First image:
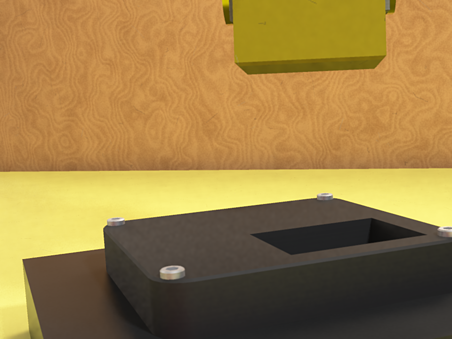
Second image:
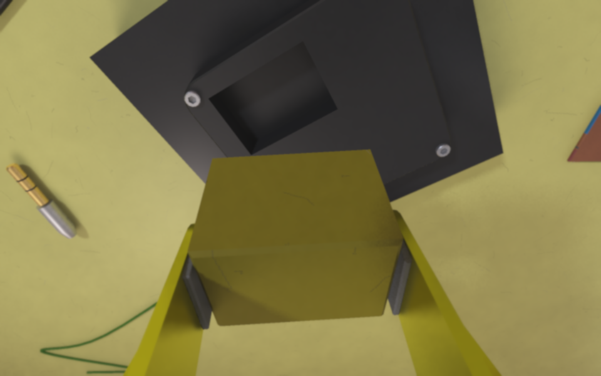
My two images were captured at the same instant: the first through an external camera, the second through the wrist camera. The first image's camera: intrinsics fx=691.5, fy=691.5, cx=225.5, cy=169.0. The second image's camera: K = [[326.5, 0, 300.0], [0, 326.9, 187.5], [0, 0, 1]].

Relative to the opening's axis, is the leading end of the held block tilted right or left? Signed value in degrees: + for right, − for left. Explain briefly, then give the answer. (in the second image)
Leading end at (294, 192)
30 mm back along its center line: (298, 275)
If it were straight, that would be at (299, 268)
The difference has a component of 1.2 px left
At about 4.17 px/mm, that's 1.2 / 4.17 = 0.3 mm
Its rear end leans asin(0.3 / 30) = 1° that way, so its leading end points right
Final answer: 1
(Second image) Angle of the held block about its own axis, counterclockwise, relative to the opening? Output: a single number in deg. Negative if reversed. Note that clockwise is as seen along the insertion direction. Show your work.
Across its leading end, its midline runs from (226, 196) to (361, 188)
Matched to the opening, that would run from (238, 217) to (356, 165)
So it's rolled about 27° clockwise
Final answer: -27
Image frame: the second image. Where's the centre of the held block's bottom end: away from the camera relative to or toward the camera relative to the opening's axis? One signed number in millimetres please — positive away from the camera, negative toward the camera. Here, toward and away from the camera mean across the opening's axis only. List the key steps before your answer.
The second image: leading end at (294, 192), opening at (274, 104)
The first image: leading end at (309, 67), opening at (335, 234)
Let g be the gap along the axis, d the offset away from the second image's camera, and s the offset to the right in the second image
s ≈ 6.1 mm
In the second image it looks 26.5 mm out along the axis: 0.37 g + 0.93 d - 0.05 s = 26.5
In the first image it looks 52.3 mm out along the axis: 0.98 g + 0.22 d = 52.3
Solving: g = 51.5 mm, d = 8.3 mm
Final answer: 8.3
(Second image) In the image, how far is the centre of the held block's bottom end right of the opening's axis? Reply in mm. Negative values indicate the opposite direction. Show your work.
Leading end at (294, 192), opening at (274, 104)
Gap along the axis ≈ 51.7 mm
Pushed straight in, it lands at (289, 122)
Its miss has a component of 14.2 px right
Scale that way ≈ 2.32 px/mm
Offset = 14.2 / 2.32 = 6.1 mm
Final answer: 6.1
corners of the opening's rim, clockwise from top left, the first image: (249, 234), (371, 217), (427, 234), (291, 255)
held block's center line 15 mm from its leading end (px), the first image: (308, 19)
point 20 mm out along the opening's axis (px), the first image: (333, 170)
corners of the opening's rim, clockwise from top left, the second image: (208, 98), (302, 41), (337, 109), (251, 155)
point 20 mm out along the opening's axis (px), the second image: (274, 124)
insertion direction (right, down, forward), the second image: [-0.06, -0.59, 0.81]
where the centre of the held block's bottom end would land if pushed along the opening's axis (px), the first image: (316, 229)
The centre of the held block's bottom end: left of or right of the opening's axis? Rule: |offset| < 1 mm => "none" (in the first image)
left
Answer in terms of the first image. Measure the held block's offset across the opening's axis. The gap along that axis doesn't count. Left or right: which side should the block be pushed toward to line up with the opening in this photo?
right
